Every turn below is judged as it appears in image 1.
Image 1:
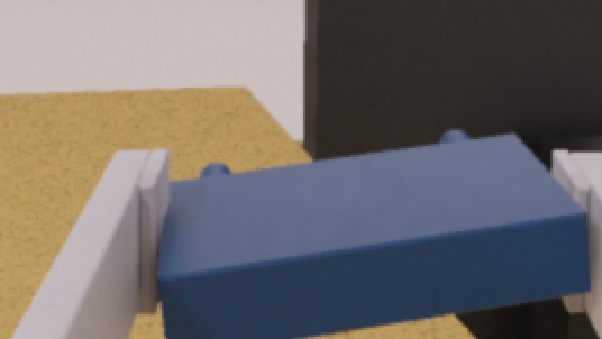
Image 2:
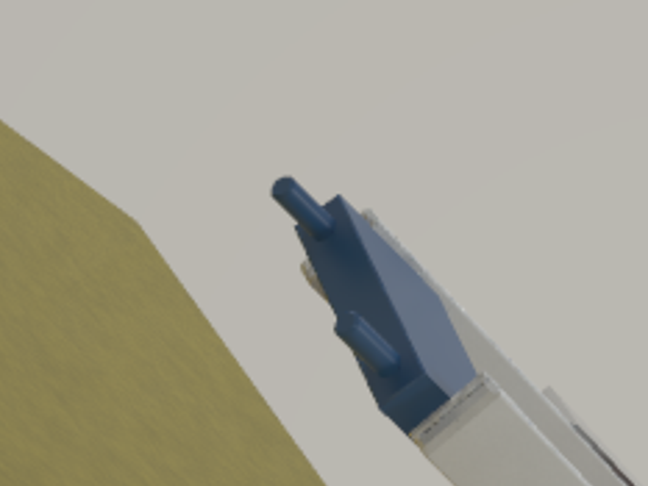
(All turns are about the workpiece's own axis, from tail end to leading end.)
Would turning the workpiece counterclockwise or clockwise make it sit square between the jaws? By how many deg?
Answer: clockwise, 6.8 degrees
